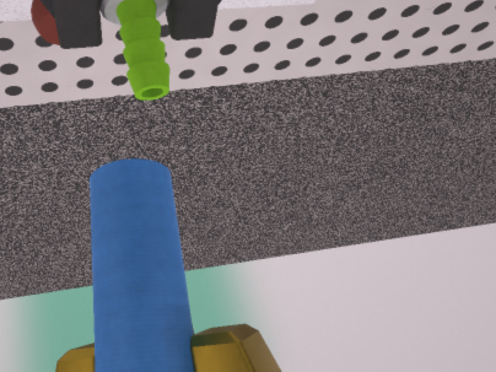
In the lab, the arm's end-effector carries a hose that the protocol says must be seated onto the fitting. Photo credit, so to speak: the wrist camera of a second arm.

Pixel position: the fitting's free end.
(152, 93)
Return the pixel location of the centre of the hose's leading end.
(129, 175)
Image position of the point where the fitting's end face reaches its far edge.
(152, 99)
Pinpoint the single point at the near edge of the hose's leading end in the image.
(125, 157)
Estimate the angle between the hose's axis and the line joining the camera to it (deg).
66°
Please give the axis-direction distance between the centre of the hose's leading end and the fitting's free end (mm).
14 mm
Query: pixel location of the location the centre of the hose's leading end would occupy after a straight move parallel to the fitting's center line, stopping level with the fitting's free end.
(113, 67)
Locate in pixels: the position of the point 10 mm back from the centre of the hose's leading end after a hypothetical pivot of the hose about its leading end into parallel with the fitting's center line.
(144, 268)
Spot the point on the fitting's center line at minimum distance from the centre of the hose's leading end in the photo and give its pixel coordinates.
(170, 187)
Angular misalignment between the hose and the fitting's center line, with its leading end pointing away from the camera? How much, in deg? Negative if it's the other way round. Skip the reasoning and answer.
10
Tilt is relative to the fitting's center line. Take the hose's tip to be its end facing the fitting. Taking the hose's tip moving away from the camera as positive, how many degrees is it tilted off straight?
10°
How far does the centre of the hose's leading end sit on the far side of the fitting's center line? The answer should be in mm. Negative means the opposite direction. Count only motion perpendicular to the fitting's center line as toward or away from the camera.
-10
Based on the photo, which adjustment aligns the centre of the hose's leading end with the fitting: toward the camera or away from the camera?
away
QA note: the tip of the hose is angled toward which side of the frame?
Right
